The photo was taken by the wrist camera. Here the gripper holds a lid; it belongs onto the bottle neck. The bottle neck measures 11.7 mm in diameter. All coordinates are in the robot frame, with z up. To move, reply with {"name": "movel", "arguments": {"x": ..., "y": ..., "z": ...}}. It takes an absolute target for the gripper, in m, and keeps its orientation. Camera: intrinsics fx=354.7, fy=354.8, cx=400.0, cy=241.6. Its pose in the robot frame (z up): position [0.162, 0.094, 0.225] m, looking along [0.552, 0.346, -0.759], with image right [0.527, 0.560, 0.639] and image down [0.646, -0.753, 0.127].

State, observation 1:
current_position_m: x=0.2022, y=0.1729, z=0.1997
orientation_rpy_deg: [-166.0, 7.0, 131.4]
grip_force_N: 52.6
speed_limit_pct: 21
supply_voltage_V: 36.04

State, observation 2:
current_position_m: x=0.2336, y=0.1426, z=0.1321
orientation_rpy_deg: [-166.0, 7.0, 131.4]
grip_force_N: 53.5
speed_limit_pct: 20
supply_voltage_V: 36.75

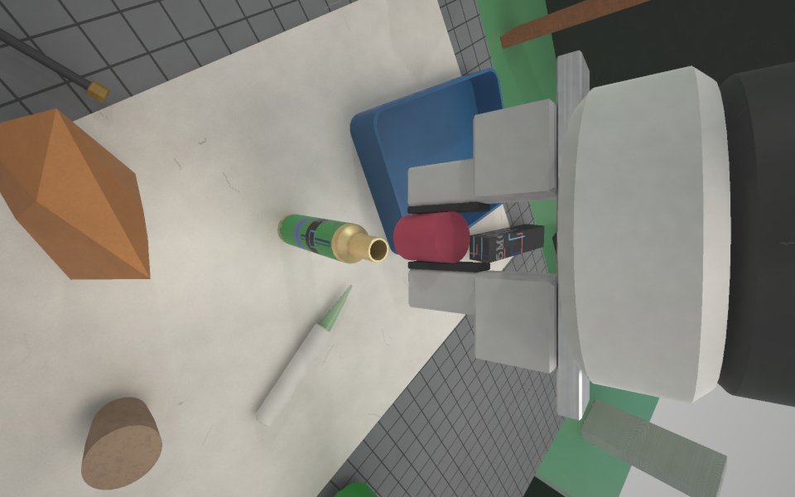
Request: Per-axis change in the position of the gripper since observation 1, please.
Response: x=0.0314, y=-0.0303, z=-0.0676

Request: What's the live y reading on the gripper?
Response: 0.1426 m

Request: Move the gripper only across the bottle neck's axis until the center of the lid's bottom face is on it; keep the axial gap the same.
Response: {"name": "movel", "arguments": {"x": 0.2470, "y": 0.1415, "z": 0.1321}}

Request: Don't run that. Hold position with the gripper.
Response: {"name": "movel", "arguments": {"x": 0.2336, "y": 0.1426, "z": 0.1321}}
